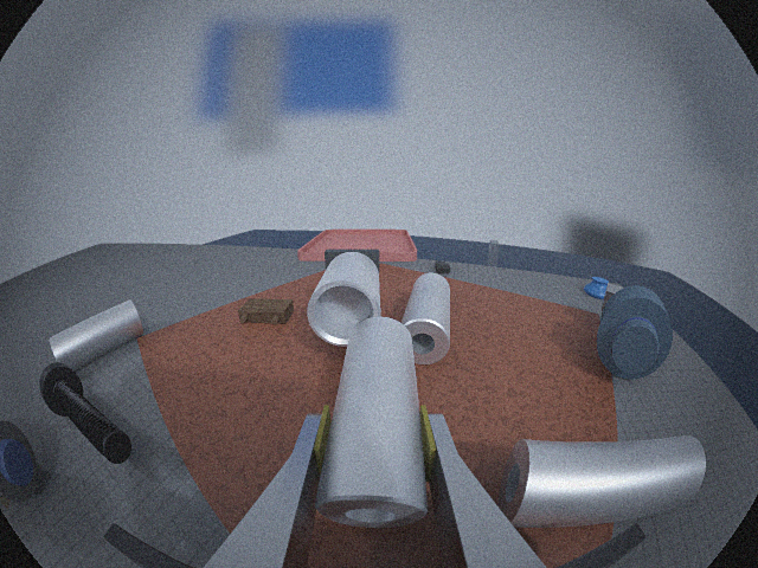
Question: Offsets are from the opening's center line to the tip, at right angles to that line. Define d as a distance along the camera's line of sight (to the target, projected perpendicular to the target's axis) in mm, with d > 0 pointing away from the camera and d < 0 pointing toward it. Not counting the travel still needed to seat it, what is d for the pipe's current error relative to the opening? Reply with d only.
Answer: 7.5

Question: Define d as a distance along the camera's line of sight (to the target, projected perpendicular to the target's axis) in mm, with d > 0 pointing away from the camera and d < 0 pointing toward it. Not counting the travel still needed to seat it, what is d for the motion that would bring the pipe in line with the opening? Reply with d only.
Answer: -7.5

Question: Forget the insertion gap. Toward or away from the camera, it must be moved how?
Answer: Toward the camera

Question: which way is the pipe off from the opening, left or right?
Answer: right

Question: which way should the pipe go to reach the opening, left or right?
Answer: left

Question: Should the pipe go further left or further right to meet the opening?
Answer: left

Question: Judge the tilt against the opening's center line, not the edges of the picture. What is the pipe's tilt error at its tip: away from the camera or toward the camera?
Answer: The tip is off by 4° toward the camera.

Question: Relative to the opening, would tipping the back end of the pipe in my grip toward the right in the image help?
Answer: Yes

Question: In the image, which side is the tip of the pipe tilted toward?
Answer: Right
